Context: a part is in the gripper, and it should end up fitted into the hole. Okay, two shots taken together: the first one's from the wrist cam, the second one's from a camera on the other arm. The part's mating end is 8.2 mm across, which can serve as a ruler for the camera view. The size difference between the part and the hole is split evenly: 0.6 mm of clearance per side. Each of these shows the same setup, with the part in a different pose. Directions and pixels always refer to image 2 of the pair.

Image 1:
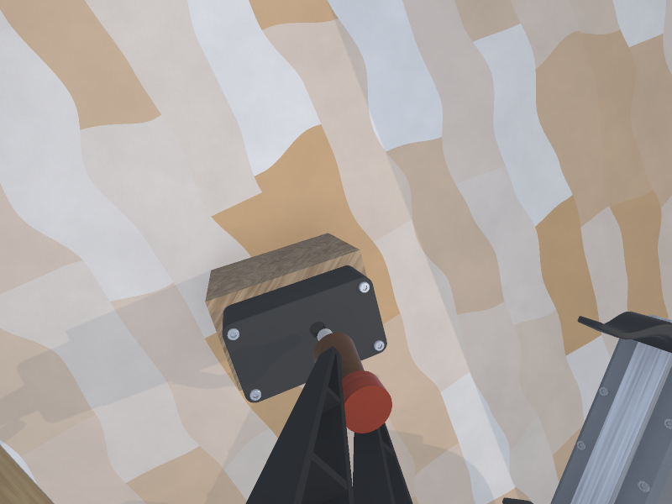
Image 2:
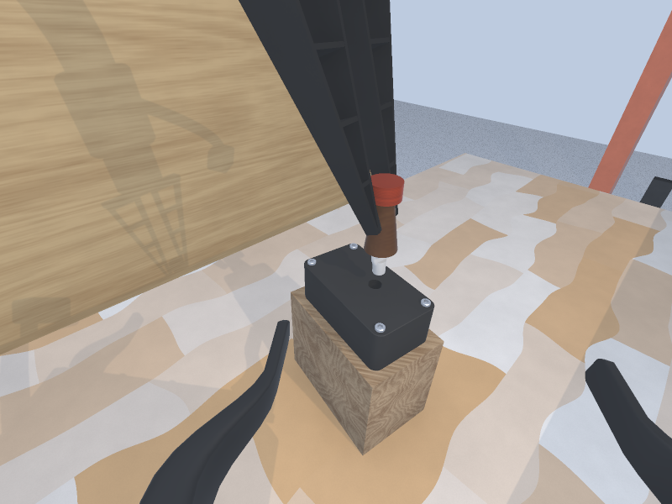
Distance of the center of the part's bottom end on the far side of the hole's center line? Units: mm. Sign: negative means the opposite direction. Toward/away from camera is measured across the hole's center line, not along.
-0.3
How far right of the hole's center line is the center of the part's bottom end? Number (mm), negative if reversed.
+1.4
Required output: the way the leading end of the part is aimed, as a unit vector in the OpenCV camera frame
[0.01, 0.82, 0.57]

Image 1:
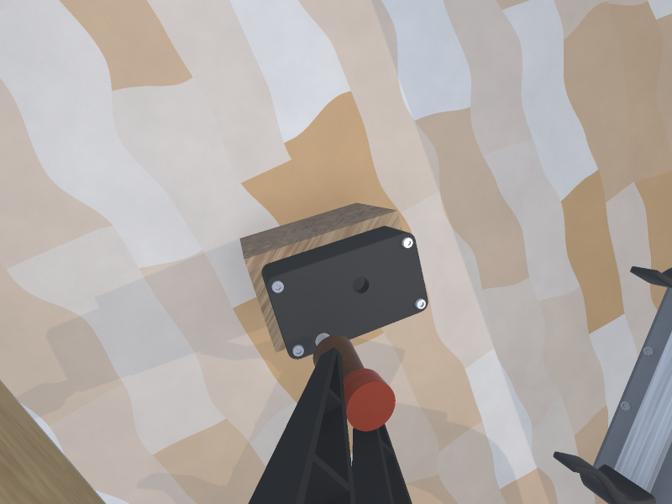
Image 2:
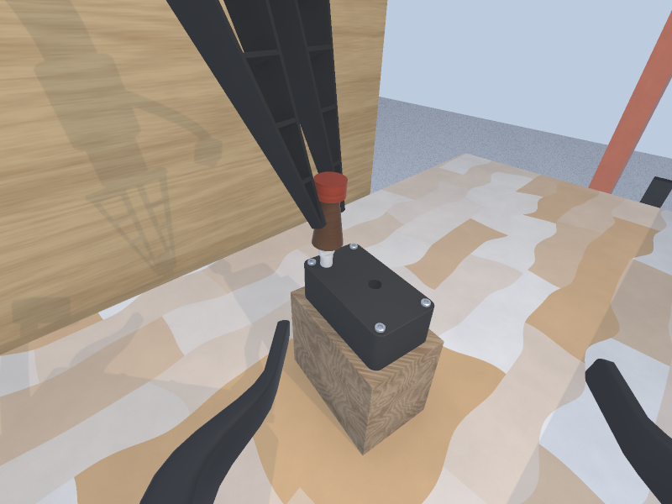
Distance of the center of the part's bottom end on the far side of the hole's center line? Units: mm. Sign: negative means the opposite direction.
+10.2
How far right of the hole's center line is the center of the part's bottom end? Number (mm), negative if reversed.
-32.8
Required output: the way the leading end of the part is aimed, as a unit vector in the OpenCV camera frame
[-0.06, 0.81, 0.59]

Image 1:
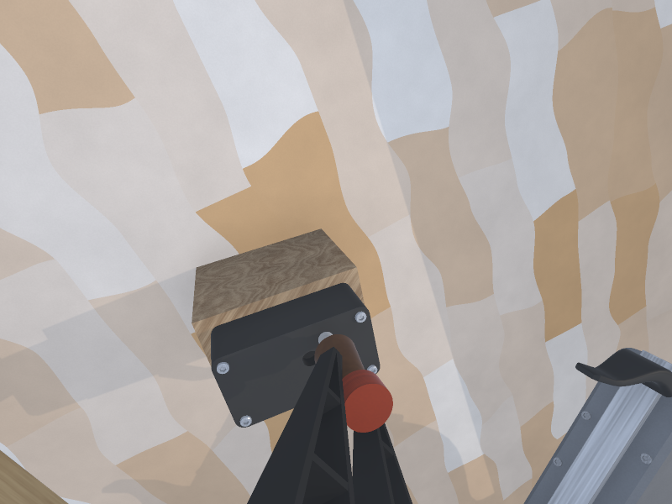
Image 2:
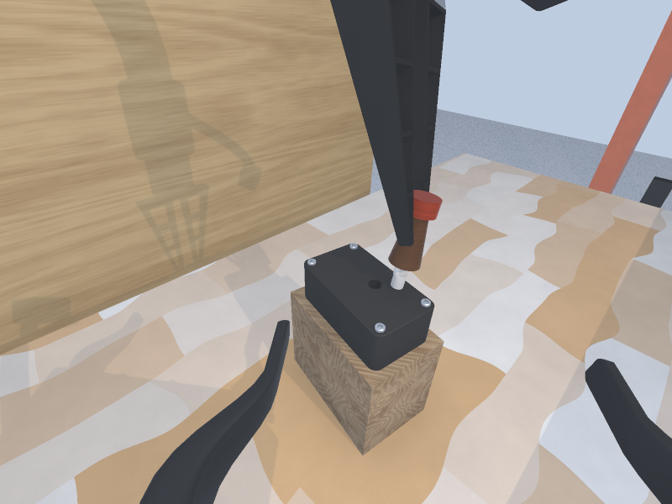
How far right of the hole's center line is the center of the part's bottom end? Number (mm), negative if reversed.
+13.9
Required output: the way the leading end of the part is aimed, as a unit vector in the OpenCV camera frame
[-0.18, 0.86, 0.47]

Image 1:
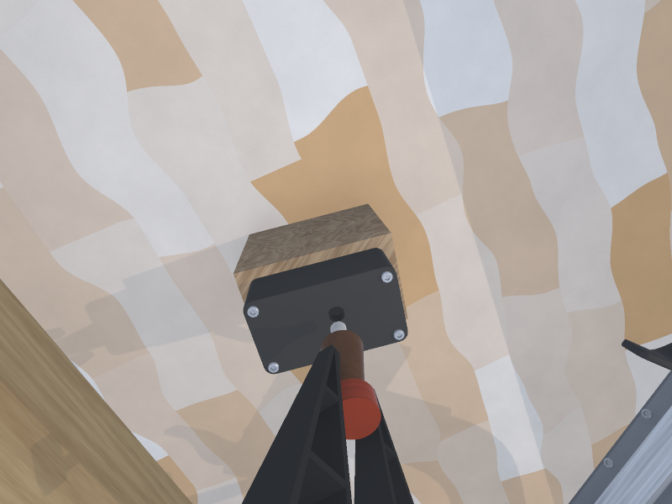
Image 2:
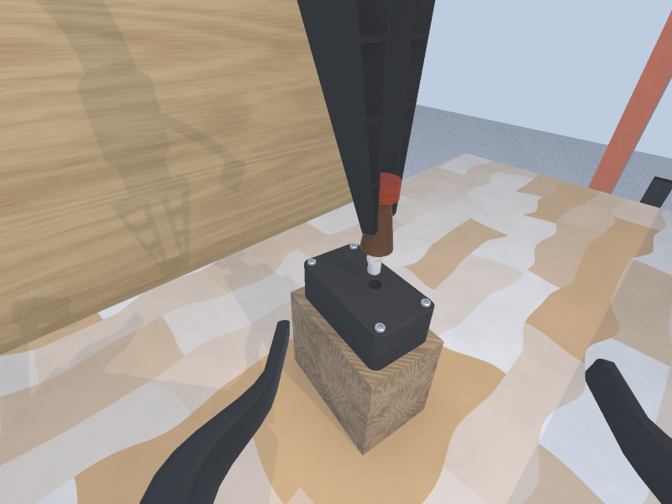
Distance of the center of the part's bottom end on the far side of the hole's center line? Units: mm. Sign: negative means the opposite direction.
-0.8
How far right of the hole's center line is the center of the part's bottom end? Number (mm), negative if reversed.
-1.7
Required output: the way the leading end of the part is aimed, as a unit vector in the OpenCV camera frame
[-0.03, 0.83, 0.56]

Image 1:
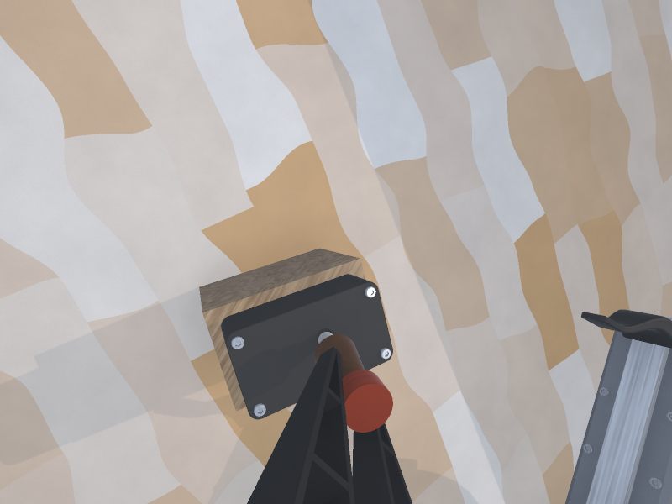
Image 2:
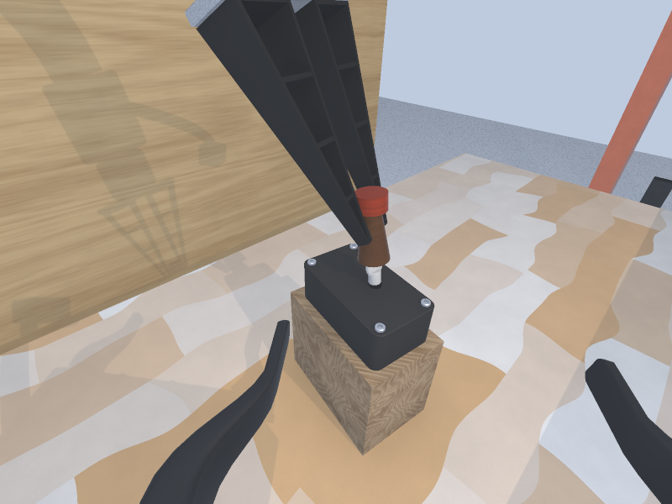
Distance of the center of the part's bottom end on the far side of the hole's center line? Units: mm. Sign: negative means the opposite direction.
+0.1
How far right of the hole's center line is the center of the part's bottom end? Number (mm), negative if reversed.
-0.3
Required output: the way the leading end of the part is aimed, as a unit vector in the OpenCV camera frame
[0.09, 0.86, 0.51]
